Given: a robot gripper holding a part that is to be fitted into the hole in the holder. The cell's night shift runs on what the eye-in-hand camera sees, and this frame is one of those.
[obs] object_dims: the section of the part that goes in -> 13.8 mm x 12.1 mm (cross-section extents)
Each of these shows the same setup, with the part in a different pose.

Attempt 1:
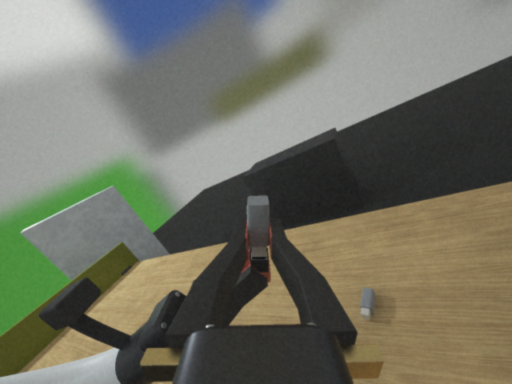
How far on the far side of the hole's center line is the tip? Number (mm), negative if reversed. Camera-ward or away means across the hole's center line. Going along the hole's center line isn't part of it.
0.0
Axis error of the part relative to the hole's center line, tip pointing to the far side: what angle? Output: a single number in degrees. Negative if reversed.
0
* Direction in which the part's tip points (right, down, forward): [0.02, 0.93, 0.36]

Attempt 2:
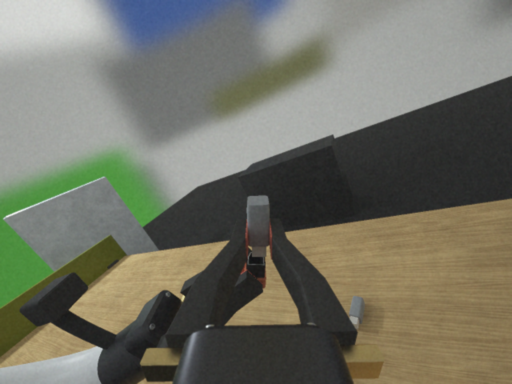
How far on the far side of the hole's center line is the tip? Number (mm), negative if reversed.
3.9
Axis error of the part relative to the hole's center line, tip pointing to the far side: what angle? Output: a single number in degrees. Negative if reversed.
0
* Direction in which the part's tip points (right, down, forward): [0.02, 0.93, 0.36]

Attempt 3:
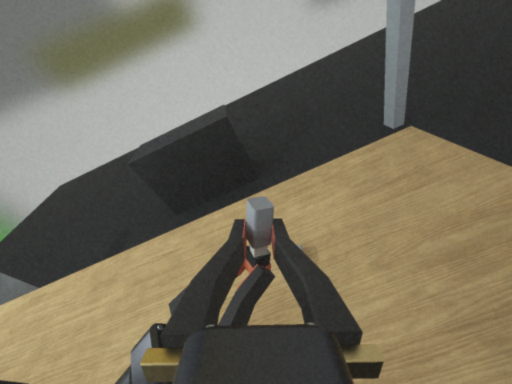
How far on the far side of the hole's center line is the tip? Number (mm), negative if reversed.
-1.6
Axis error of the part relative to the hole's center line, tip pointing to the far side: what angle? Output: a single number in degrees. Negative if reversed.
0
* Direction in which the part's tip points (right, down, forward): [-0.04, 0.89, 0.46]

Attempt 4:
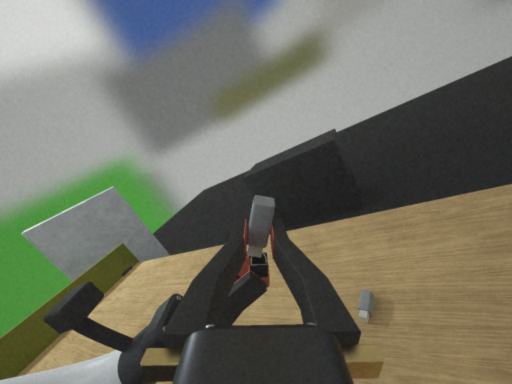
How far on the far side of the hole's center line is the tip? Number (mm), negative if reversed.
-1.8
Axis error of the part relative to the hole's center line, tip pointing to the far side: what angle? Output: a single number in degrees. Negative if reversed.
0
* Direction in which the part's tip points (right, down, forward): [-0.16, 0.92, 0.36]

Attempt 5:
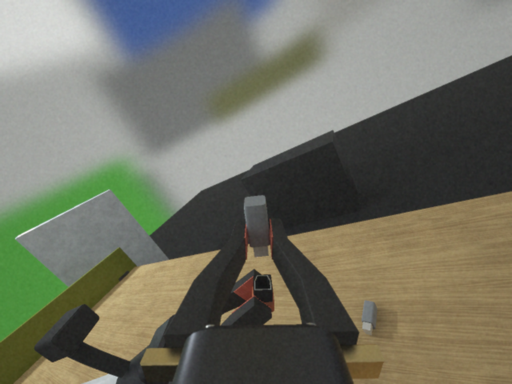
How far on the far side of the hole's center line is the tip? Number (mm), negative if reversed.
12.4
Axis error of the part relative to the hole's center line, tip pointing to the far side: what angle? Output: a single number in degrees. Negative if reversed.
1
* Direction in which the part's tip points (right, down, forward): [0.12, 0.92, 0.37]

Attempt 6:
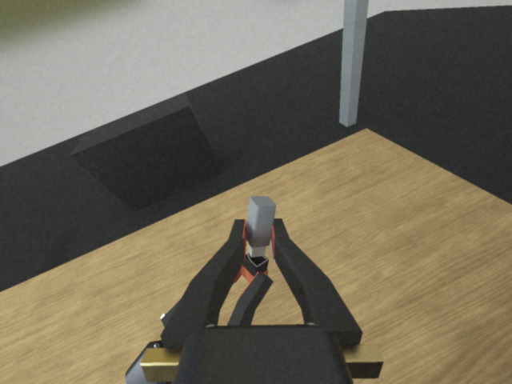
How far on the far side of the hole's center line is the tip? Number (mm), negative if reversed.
-4.6
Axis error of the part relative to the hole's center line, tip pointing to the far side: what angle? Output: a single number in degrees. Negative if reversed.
-7
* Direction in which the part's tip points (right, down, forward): [-0.12, 0.92, 0.36]

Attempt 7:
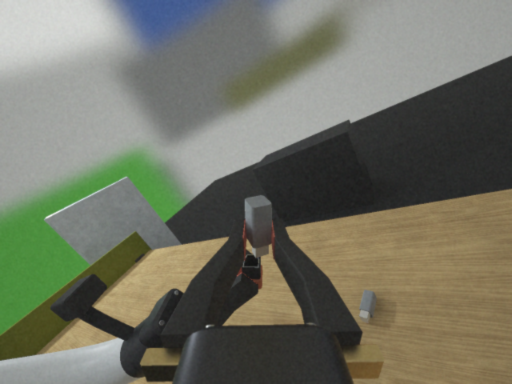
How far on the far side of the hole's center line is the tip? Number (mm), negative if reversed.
0.0
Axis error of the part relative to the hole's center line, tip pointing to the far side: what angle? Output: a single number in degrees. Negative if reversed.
0
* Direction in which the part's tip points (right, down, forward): [0.03, 0.92, 0.40]

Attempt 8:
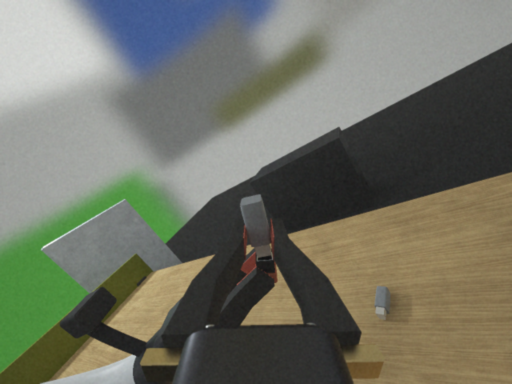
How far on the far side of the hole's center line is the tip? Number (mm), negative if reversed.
-3.8
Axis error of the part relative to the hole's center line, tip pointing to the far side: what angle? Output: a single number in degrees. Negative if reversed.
-3
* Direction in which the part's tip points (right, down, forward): [0.23, 0.93, 0.28]
